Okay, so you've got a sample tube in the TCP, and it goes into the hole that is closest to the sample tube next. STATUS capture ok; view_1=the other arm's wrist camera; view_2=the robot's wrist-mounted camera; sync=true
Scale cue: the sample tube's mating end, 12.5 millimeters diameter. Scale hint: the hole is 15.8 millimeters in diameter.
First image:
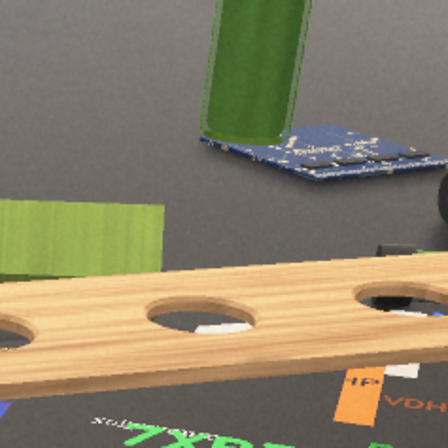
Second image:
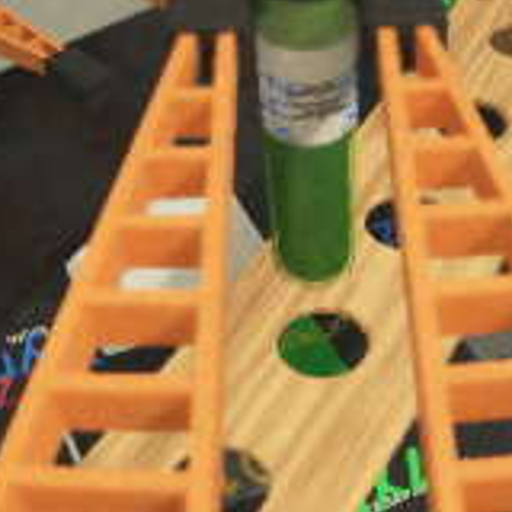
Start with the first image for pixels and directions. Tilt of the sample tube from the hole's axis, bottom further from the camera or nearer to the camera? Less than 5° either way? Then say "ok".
ok
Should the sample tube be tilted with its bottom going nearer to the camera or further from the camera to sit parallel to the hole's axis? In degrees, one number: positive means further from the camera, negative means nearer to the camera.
2
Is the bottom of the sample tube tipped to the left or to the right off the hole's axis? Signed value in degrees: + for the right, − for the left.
-3
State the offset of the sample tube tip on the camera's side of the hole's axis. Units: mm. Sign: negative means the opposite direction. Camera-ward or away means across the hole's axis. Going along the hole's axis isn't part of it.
-2.5
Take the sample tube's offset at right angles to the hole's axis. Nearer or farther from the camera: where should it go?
nearer
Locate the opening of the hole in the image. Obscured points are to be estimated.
(201, 314)
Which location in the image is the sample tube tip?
(243, 137)
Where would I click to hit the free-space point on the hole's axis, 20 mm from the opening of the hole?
(214, 177)
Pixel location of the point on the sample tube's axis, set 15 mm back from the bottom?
(260, 23)
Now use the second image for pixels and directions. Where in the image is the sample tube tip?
(314, 260)
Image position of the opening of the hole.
(322, 339)
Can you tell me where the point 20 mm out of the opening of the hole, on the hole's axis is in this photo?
(322, 263)
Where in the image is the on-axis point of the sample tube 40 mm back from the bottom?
(307, 62)
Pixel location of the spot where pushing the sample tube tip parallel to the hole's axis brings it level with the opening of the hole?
(315, 357)
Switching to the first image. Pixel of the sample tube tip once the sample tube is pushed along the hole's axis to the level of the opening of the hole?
(224, 310)
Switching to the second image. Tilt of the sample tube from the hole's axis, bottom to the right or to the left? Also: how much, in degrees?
right, 1°
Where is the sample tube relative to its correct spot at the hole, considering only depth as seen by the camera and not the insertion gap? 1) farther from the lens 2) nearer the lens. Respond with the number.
2
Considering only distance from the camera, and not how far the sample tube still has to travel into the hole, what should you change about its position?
Move it farther from the camera
